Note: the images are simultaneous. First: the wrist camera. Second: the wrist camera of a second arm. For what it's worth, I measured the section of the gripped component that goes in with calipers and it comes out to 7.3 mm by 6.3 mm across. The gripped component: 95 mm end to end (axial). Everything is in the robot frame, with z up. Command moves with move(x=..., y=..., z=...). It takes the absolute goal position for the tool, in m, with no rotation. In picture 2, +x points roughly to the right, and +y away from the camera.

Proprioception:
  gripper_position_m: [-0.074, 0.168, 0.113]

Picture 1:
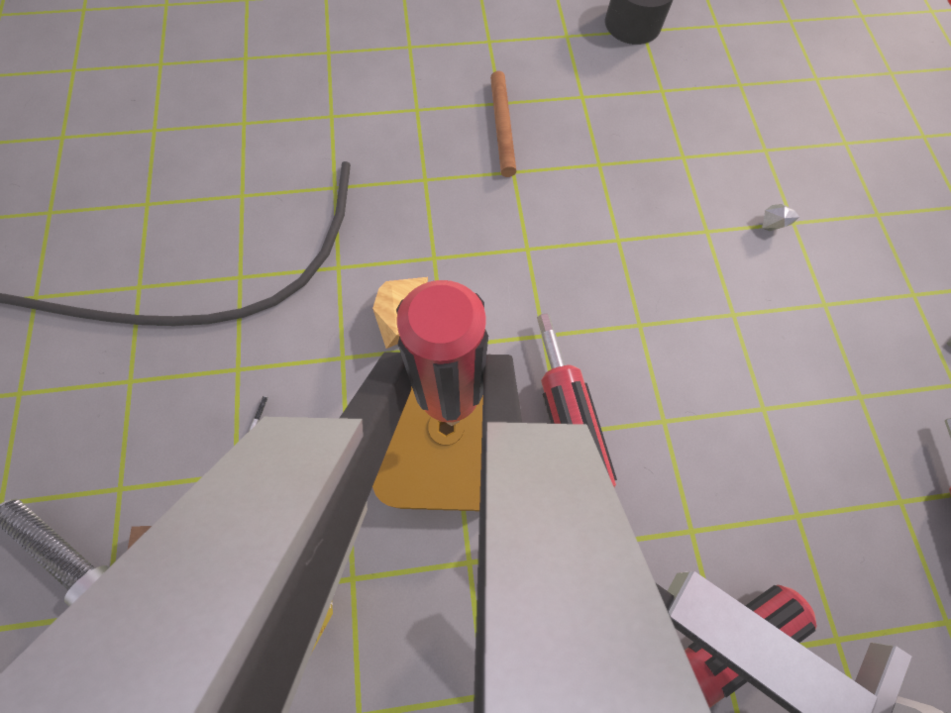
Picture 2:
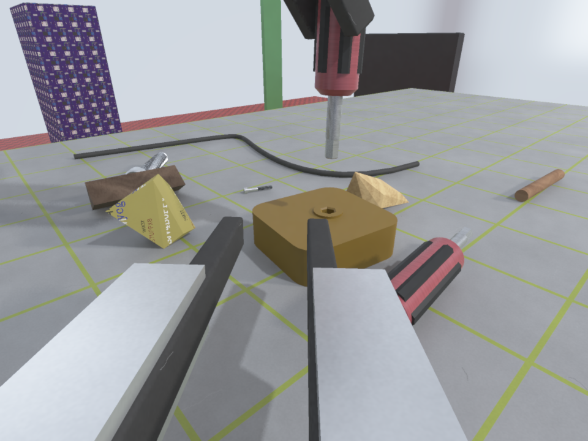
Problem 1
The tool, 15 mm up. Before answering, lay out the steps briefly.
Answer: Now at [-0.074, 0.168, 0.113]
Move by [0.000, 0.000, 0.015]
x: -0.074 + 0.000 = -0.074
y: 0.168 + 0.000 = 0.168
z: 0.113 + 0.015 = 0.128
Answer: move(x=-0.074, y=0.168, z=0.128)
